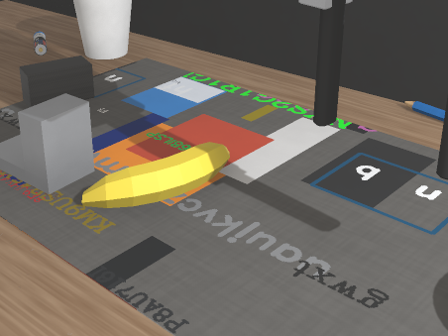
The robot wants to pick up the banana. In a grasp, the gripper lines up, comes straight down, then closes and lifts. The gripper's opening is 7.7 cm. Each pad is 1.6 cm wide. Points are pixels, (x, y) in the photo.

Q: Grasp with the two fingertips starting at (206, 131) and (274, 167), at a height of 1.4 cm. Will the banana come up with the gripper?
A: No
